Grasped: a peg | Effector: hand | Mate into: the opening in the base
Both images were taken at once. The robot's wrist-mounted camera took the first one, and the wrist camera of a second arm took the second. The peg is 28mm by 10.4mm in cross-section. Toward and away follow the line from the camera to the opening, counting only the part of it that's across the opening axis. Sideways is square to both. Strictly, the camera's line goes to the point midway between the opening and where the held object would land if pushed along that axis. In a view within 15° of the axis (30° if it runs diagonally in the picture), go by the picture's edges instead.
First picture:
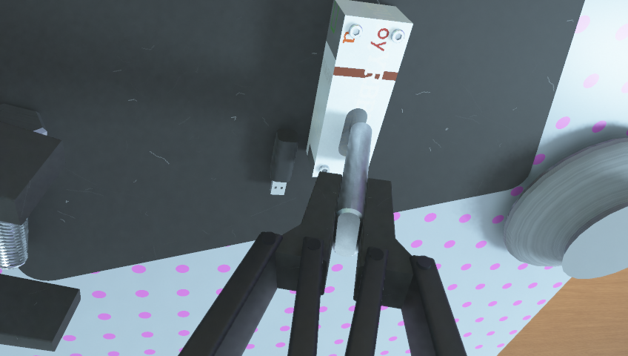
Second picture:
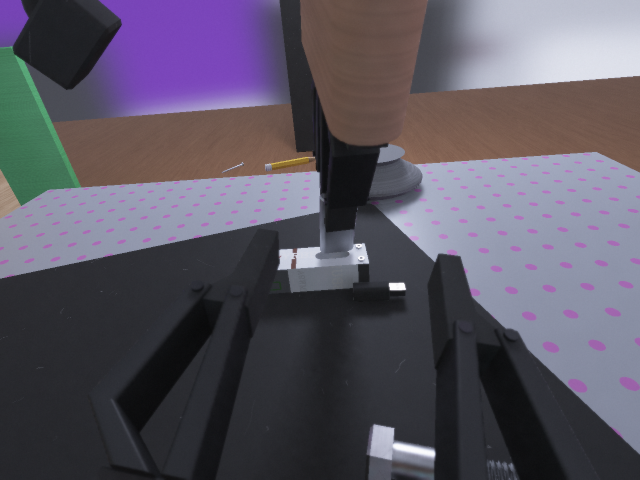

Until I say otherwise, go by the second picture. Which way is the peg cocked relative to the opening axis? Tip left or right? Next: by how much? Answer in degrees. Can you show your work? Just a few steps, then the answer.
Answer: Tip at (336, 248)
10 mm back along its center line: (336, 240)
If it were straight, that would be at (335, 237)
The difference has a component of 0.9 px right
At about 1.23 px/mm, that's 0.9 / 1.23 = 0.7 mm
Its rear end leans asin(0.7 / 10) = 4° that way, so its tip points left
Answer: Left, 4 deg
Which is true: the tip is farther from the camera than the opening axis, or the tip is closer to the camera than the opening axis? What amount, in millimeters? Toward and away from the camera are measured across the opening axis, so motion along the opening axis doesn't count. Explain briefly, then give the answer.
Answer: The second picture: tip at (336, 248), opening at (332, 254)
The first picture: tip at (359, 144), opening at (352, 133)
Let g be the gap along the axis, d the offset away from the second picture's camera, and s the offset to the right in the second picture
s ≈ 3.8 mm
In the second picture it looks 5.2 mm out along the axis: 0.83 g + 0.55 d = 5.2
In the first picture it looks 1.0 mm across the axis (right is positive): 0.85 d - 0.53 s = 1.0
Solving: g = 3.9 mm, d = 3.5 mm
Answer: Farther, 3.5 mm
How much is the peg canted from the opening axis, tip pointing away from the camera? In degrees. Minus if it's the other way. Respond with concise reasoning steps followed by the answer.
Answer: If it were straight, the peg would be seen about 57° from end-on
It's seen about 40° from end-on
Its rear end leans 57 - 40 = 17° closer to the camera, so its tip points farther from the camera
Answer: 17
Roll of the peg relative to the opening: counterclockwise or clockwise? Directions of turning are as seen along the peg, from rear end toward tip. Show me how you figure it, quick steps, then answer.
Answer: Across its tip, its midline runs from (321, 250) to (351, 246)
Matched to the opening, that would run from (321, 248) to (351, 247)
So it's rolled about 7° counterclockwise
Answer: Counterclockwise
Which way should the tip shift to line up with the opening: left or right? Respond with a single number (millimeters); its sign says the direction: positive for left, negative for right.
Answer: 3.8
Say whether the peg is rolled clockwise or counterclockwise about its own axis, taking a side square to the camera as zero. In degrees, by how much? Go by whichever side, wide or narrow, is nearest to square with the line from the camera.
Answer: Counterclockwise, 13 deg
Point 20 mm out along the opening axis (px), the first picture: (362, 157)
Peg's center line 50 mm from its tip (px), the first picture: (349, 218)
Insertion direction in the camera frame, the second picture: [0.08, 0.85, 0.52]
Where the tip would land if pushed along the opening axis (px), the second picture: (336, 252)
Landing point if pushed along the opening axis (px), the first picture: (357, 140)
